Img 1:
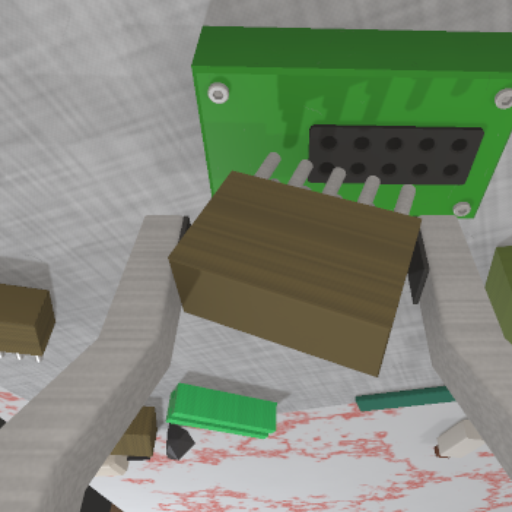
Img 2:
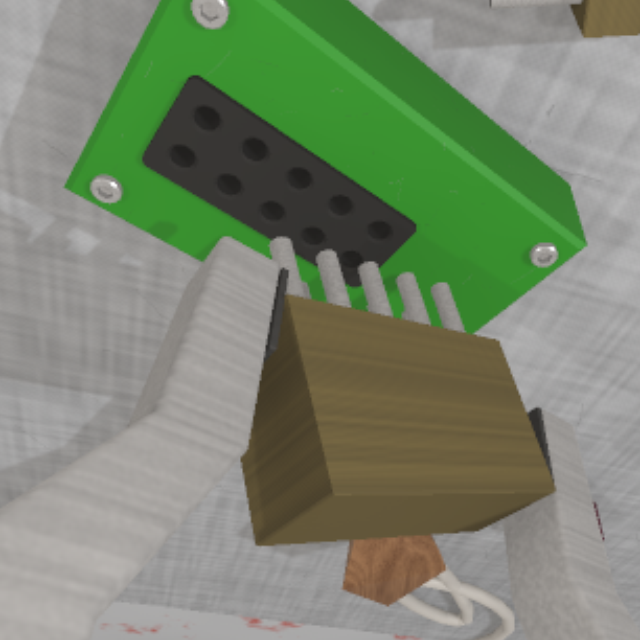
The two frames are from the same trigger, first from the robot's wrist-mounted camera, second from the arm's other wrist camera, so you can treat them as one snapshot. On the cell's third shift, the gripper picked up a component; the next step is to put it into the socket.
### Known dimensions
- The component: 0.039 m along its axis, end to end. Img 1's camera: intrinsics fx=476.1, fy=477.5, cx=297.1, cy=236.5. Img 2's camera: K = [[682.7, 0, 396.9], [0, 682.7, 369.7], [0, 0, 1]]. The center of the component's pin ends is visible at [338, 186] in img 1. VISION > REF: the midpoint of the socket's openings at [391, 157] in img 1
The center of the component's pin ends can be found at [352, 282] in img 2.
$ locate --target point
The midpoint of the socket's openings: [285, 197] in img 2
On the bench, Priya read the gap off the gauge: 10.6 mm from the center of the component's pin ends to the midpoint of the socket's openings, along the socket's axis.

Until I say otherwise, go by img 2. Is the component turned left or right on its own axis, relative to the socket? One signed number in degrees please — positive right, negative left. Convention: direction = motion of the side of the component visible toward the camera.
-1
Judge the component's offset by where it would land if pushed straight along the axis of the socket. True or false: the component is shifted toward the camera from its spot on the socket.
False
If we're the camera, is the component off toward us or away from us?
away from us
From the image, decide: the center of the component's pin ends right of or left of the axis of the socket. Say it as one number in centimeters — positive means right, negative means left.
+1.2
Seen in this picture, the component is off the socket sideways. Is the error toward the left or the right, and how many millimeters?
Toward the right, 12 mm
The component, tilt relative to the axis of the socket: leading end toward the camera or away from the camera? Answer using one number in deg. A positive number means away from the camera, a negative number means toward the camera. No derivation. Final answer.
-11
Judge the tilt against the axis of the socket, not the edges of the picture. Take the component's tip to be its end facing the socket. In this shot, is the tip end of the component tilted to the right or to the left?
It's tilted to the left.
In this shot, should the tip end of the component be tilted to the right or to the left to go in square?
It should be tilted to the right.
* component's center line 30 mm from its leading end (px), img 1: [292, 281]
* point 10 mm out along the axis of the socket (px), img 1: [397, 185]
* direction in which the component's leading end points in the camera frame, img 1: [0.35, -0.68, 0.64]
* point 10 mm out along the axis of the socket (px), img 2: [278, 235]
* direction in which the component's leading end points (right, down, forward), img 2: [-0.26, -0.86, 0.44]
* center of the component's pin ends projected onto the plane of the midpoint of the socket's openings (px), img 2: [355, 241]
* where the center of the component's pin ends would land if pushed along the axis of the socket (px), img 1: [335, 157]
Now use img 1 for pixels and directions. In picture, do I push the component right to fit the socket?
Yes
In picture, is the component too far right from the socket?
No
